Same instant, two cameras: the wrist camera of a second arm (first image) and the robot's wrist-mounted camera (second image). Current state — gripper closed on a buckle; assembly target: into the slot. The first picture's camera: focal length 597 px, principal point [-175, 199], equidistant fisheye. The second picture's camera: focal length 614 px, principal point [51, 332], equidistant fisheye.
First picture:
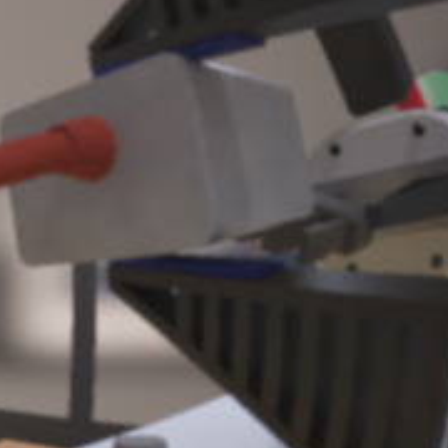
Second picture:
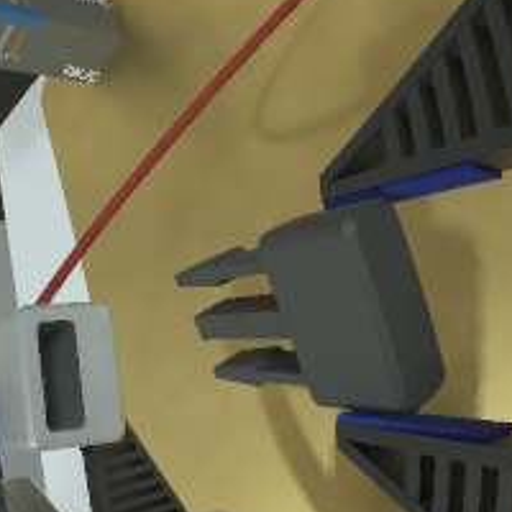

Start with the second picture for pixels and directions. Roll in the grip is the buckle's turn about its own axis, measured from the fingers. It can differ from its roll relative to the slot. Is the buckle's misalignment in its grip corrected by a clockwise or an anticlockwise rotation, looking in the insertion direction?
Clockwise
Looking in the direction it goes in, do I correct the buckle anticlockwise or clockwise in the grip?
clockwise
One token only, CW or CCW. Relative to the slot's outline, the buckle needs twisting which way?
CW
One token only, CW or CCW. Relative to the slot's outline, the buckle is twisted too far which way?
CCW
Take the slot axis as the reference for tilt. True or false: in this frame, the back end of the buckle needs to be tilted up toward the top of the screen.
True
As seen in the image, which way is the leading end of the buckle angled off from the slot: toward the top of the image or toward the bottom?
top
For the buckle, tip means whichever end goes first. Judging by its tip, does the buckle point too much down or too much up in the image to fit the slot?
up
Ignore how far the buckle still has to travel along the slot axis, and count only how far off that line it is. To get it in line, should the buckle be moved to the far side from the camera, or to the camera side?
To the camera side, 19 mm.
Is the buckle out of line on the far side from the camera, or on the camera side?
On the far side from the camera, 19 mm.
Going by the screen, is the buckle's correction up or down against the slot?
The correction is down on the screen.
